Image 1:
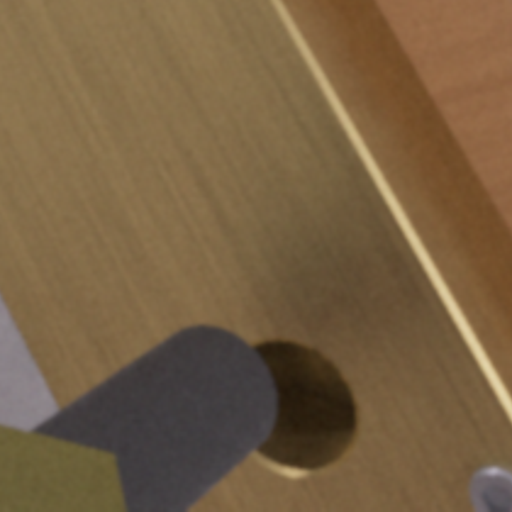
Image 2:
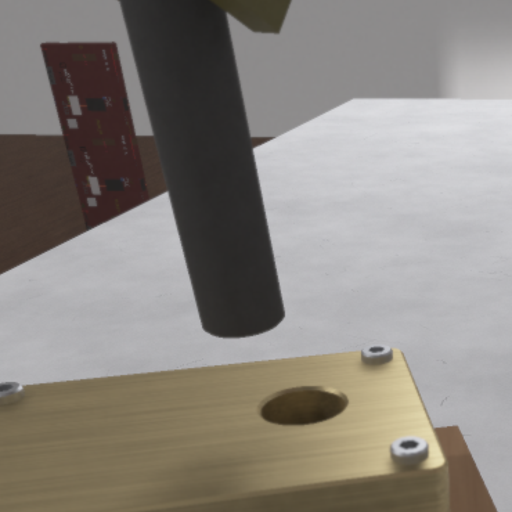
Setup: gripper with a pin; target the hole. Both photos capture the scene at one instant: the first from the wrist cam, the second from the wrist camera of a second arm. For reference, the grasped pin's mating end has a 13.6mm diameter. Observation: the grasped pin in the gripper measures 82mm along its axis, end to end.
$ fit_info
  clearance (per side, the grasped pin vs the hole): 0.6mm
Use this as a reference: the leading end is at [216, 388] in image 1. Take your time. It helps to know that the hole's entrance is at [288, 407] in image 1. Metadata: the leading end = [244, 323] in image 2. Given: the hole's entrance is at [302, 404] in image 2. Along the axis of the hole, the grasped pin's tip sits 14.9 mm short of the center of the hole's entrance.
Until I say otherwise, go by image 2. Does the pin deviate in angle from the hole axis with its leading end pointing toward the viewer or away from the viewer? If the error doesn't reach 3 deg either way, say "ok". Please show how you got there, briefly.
Leading end at [244, 323]
30 mm back along its center line: [201, 129]
If it were straight, that would be at [211, 127]
The difference has a component of 0.7 px toward the viewer
At about 1.09 px/mm, that's 0.7 / 1.09 = 0.6 mm
Its rear end leans asin(0.6 / 30) = 1° that way, so its leading end points away from the viewer
Final answer: ok
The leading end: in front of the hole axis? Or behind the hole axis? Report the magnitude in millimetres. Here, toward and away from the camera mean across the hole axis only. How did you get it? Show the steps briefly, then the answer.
Image 2: leading end at [244, 323], hole at [302, 404]
Image 1: leading end at [216, 388], hole at [288, 407]
Let g be the gap along the axis, d the offset away from image 2's camera, and s the offset to the right in image 2
s ≈ -7.5 mm
In image 2 it looks 14.4 mm out along the axis: 0.91 g + 0.42 d + 0.01 s = 14.4
In image 1 it looks 3.6 mm out along the axis: 0.51 g - 0.81 d + 0.3 s = 3.6
Solving: g = 14.9 mm, d = 2.2 mm
Final answer: behind, 2.2 mm
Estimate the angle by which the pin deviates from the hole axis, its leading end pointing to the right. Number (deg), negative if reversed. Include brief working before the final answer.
Leading end at [244, 323]
30 mm back along its center line: [201, 129]
If it were straight, that would be at [211, 127]
The difference has a component of 10.7 px to the left
At about 7.05 px/mm, that's 10.7 / 7.05 = 1.5 mm
Its rear end leans asin(1.5 / 30) = 3° that way, so its leading end points to the right
Final answer: 3
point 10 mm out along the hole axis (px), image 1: [255, 443]
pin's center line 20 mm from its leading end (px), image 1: [123, 460]
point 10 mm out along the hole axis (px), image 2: [295, 351]
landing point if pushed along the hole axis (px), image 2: [258, 405]
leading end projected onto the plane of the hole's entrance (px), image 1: [268, 338]
